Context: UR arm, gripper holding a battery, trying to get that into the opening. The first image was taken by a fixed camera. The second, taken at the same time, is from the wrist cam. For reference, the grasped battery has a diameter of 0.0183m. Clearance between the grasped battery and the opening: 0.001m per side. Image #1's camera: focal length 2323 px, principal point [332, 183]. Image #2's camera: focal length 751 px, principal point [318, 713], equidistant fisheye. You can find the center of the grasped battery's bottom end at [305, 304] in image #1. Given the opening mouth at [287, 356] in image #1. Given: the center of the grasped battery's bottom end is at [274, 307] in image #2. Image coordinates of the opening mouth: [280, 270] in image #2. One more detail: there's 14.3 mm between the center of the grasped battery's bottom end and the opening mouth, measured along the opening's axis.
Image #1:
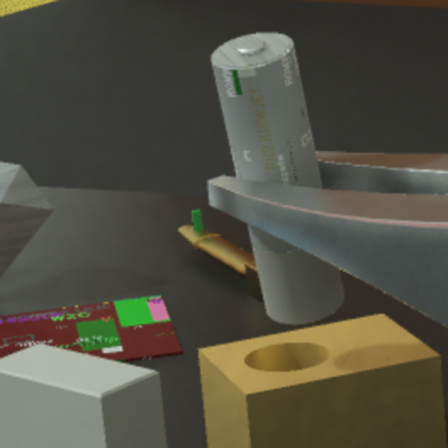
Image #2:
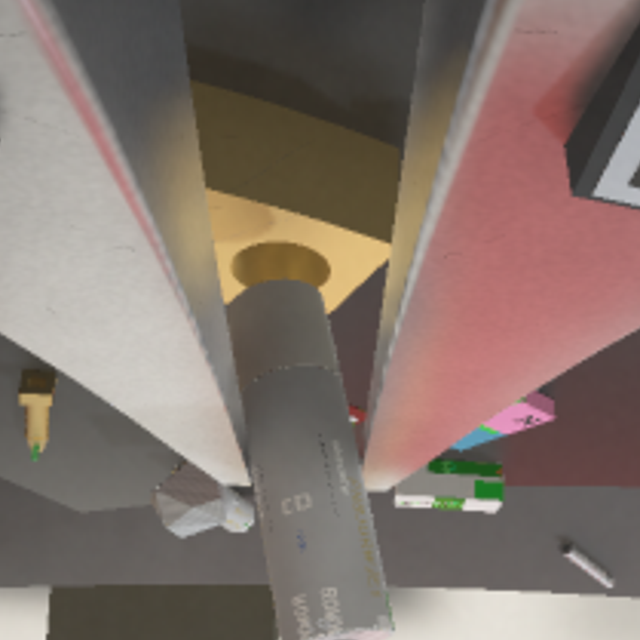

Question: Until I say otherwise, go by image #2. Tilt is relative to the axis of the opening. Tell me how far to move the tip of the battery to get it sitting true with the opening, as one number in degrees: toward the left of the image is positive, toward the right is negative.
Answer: -12.2°
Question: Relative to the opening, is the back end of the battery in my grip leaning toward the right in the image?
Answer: Yes
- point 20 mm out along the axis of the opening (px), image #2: [273, 353]
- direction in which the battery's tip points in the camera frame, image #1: [0.17, 0.88, 0.45]
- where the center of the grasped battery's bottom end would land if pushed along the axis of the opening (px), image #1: [310, 363]
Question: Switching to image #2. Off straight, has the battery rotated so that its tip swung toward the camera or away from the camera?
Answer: Away from the camera
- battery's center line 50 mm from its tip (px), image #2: [322, 555]
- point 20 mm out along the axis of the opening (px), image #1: [280, 275]
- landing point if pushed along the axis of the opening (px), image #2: [279, 248]
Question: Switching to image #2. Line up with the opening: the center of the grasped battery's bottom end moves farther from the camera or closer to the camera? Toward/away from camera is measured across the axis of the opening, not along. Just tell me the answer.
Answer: farther
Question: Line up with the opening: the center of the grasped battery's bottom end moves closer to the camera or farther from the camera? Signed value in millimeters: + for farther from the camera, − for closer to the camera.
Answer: 7.9
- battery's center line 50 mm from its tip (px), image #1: [264, 111]
